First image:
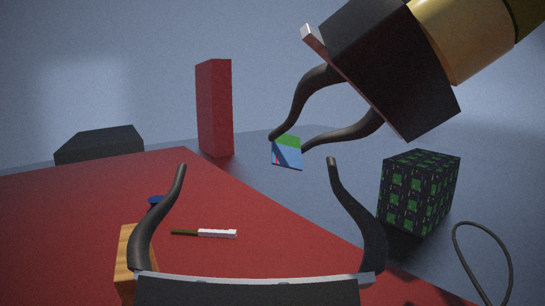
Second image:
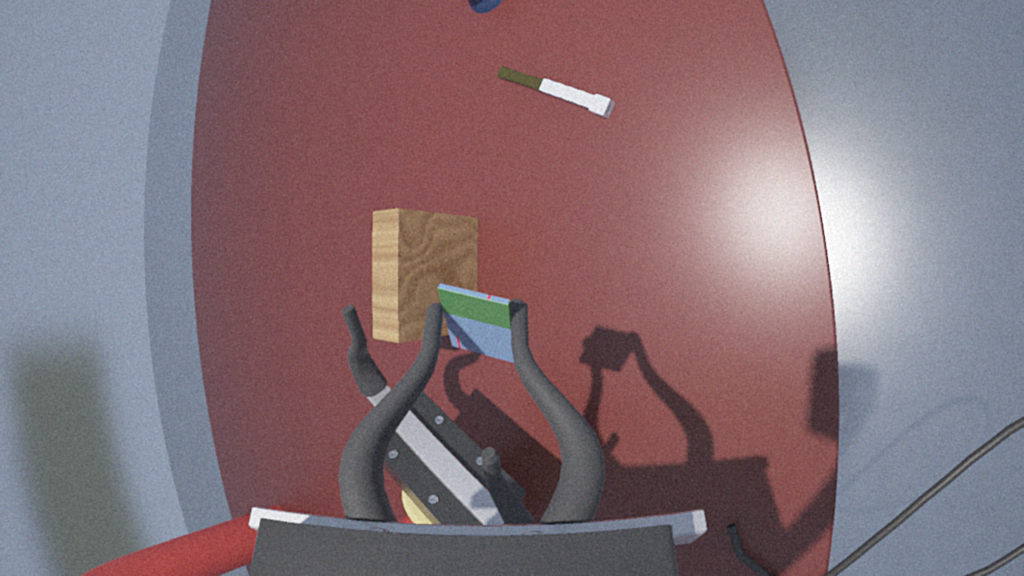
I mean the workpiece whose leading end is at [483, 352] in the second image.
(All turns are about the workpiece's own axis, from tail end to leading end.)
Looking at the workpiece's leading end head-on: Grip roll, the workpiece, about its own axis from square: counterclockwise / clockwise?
Counterclockwise
